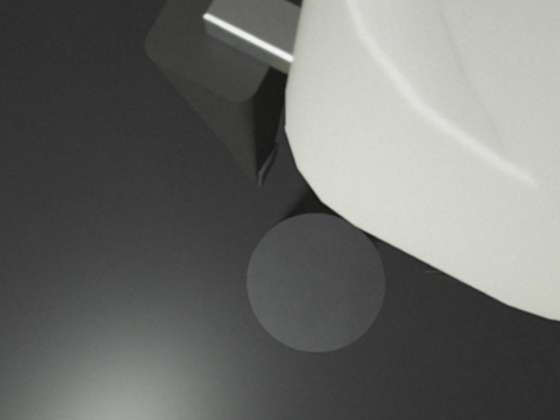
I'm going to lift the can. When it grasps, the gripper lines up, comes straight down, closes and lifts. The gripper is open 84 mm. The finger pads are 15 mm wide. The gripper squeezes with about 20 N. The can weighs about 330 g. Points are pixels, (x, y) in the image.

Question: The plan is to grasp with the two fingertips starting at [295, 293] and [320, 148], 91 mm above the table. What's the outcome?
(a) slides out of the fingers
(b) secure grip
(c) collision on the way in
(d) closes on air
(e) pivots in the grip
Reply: c
